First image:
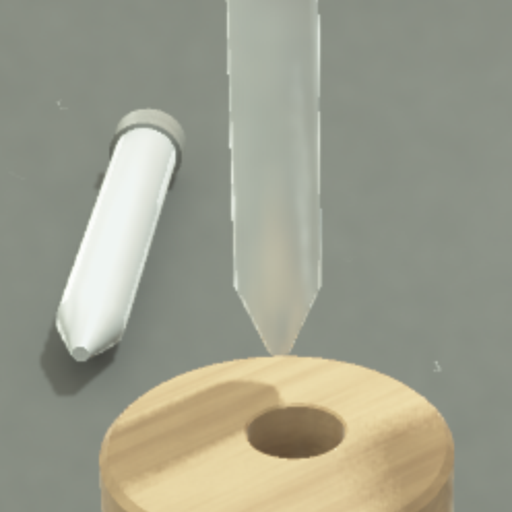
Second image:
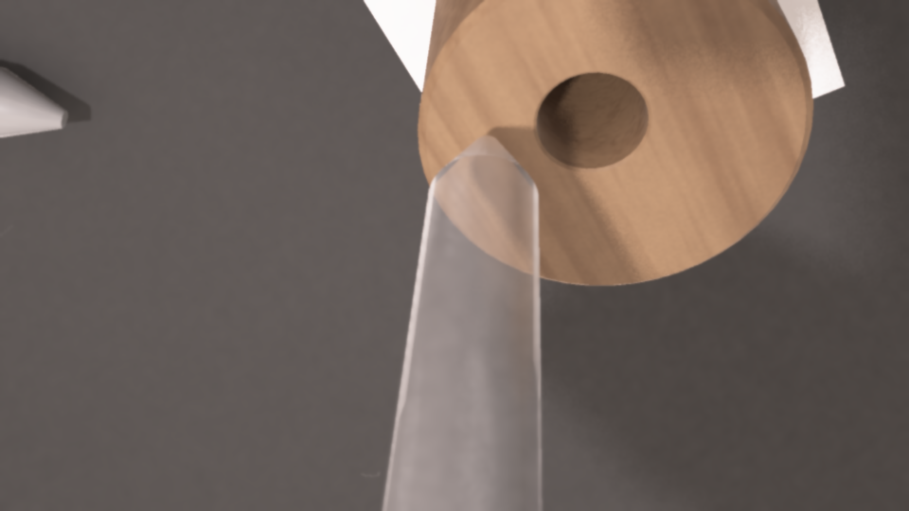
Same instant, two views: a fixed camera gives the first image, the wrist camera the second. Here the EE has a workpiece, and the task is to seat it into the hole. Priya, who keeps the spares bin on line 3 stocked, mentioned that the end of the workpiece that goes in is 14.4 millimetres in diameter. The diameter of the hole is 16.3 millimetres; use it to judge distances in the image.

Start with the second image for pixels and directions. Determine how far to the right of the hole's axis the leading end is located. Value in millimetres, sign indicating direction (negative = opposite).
-15

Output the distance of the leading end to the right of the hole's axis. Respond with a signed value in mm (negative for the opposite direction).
-15

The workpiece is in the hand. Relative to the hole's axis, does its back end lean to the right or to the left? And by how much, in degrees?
Left, 1 degree
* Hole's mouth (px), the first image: [295, 430]
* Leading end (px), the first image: [279, 350]
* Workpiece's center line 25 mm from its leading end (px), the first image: [276, 220]
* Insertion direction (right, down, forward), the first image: [-0.06, 0.89, 0.44]
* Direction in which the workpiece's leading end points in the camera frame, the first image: [-0.05, 0.90, 0.43]
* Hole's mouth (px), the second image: [592, 124]
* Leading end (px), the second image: [486, 146]
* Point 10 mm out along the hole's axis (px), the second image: [597, 162]
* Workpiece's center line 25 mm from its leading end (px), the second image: [479, 259]
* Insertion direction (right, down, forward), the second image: [0.05, -0.63, 0.77]
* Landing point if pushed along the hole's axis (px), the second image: [487, 122]
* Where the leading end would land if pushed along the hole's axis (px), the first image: [279, 383]

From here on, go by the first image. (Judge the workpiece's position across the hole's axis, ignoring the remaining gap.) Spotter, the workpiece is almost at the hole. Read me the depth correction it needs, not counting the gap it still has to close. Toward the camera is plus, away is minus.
+15 mm

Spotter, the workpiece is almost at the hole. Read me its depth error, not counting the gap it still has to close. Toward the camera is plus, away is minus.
-15 mm
